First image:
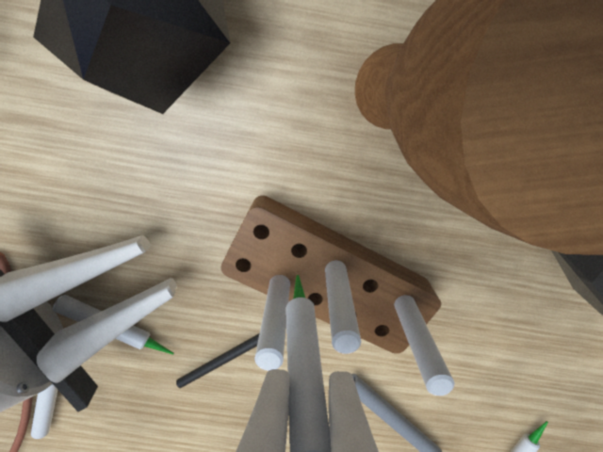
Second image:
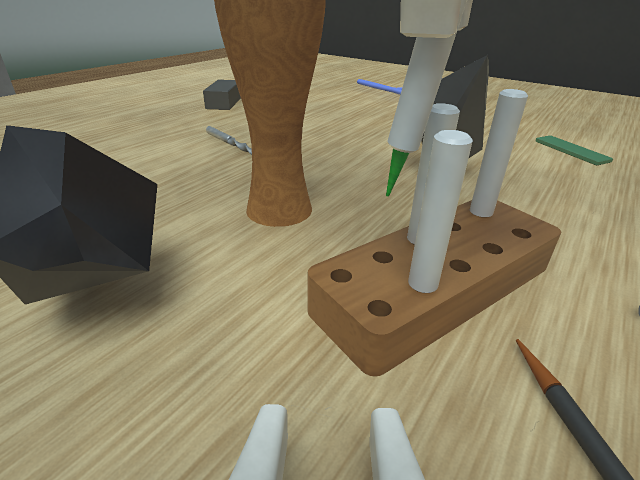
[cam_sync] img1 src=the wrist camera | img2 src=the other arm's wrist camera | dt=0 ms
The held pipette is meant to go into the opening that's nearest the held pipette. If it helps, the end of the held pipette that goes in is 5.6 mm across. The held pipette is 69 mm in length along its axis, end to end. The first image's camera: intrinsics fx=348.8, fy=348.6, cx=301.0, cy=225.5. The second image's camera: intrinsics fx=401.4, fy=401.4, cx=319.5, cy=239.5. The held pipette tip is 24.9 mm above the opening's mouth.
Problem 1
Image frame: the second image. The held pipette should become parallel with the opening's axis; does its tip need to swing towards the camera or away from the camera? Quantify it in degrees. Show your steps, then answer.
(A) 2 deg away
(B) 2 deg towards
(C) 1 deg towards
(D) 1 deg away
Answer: Tip at (387, 195)
30 mm back along its center line: (414, 106)
If it were straight, that would be at (398, 104)
The difference has a component of 1.0 px away from the camera
At about 0.89 px/mm, that's 1.0 / 0.89 = 1.1 mm
Its rear end leans asin(1.1 / 30) = 2° that way, so its tip points towards the camera
Final answer: A

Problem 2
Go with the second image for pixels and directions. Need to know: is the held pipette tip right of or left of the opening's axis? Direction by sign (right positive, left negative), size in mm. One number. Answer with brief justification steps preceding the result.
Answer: Tip at (387, 195), opening at (382, 257)
Gap along the axis ≈ 24.9 mm
Pushed straight in, it lands at (379, 256)
Its miss has a component of 3.1 px left
Scale that way ≈ 2.75 px/mm
Offset = 3.1 / 2.75 = 1.1 mm
Final answer: -1.1

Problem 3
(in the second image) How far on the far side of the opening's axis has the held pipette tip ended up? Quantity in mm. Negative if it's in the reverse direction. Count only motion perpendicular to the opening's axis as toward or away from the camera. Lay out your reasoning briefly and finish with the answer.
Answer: The second image: tip at (387, 195), opening at (382, 257)
The first image: tip at (297, 276), opening at (299, 250)
Let g be the gap along the axis, d the offset away from the second image's camera, and s the offset to the right in the second image
s ≈ -1.1 mm
In the second image it looks 20.6 mm out along the axis: 0.82 g + 0.58 d = 20.6
In the first image it looks 0.0 mm across the axis (right is positive): 0.95 d + 0.3 s = 0.0
Solving: g = 24.9 mm, d = 0.3 mm
Final answer: 0.3

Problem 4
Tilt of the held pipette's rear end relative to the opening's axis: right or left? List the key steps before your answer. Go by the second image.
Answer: Tip at (387, 195)
30 mm back along its center line: (414, 106)
If it were straight, that would be at (398, 104)
The difference has a component of 16.0 px right
At about 3.45 px/mm, that's 16.0 / 3.45 = 4.6 mm
Its rear end leans asin(4.6 / 30) = 9° that way, so its tip points left
Final answer: right
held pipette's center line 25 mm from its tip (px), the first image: (301, 322)
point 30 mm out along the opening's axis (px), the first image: (297, 285)
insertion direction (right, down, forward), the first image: [0.02, -0.38, 0.93]
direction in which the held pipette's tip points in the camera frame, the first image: [-0.06, -0.50, 0.86]
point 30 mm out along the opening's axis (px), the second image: (392, 182)
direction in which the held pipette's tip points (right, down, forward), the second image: [-0.18, 0.82, 0.54]
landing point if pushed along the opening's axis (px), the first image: (299, 248)

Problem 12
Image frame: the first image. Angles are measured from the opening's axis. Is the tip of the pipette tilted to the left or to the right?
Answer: The tip is tilted to the left.

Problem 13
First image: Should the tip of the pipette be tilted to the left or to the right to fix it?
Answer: The tip should be tilted to the right.
